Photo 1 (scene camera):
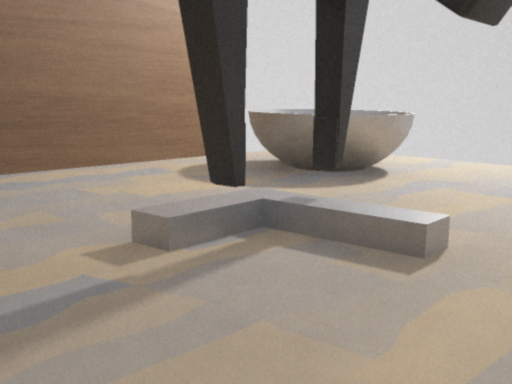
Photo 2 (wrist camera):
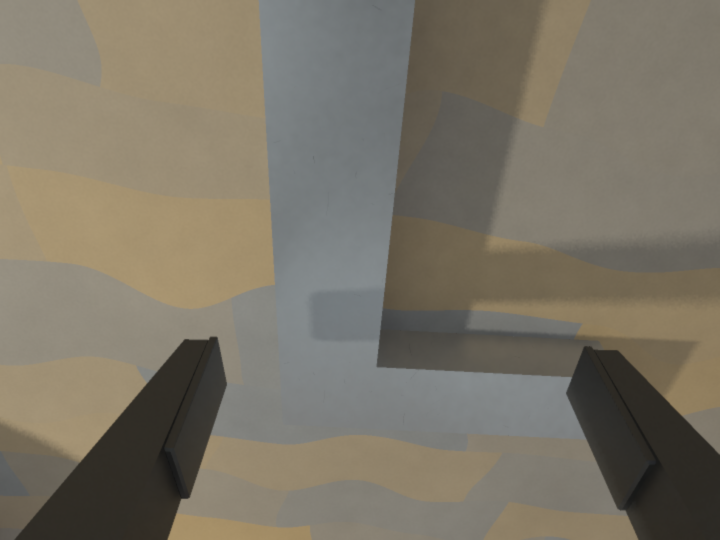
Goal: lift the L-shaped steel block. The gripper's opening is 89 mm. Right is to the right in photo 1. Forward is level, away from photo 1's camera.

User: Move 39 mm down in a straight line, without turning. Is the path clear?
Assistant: No
